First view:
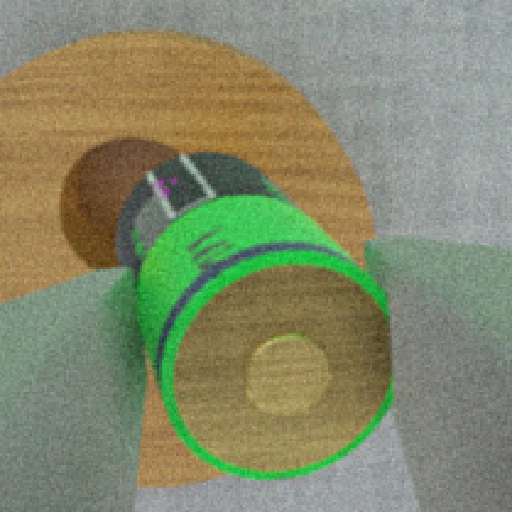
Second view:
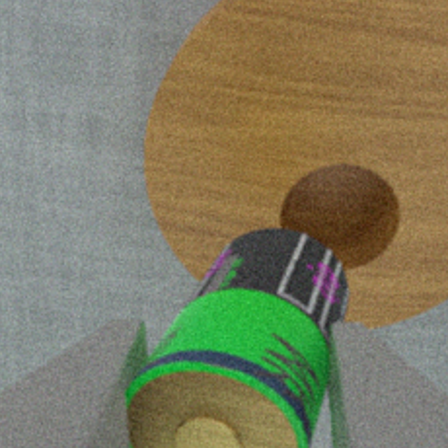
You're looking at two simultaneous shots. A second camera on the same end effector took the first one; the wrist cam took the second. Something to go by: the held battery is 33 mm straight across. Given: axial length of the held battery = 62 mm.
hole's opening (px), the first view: (132, 210)
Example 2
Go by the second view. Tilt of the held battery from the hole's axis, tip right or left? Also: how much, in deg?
right, 11°
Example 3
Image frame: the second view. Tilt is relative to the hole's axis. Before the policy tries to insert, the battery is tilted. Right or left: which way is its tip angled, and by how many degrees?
Right, 11 degrees
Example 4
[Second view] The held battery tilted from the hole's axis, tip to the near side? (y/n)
no
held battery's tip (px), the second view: (279, 289)
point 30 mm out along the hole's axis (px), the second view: (349, 269)
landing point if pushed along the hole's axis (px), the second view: (278, 224)
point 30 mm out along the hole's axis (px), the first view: (118, 246)
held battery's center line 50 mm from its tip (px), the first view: (266, 340)
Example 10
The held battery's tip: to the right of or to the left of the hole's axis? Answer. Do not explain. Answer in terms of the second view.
left
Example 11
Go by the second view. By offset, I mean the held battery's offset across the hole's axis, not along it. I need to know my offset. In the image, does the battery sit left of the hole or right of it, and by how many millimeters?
Left of it, 17.1 mm
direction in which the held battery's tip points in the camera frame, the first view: [-0.20, -0.27, 0.94]
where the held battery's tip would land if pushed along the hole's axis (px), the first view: (207, 194)
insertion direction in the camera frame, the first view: [0.00, -0.24, 0.97]
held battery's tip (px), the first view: (203, 237)
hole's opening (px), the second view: (340, 218)
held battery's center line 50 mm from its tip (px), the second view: (225, 406)
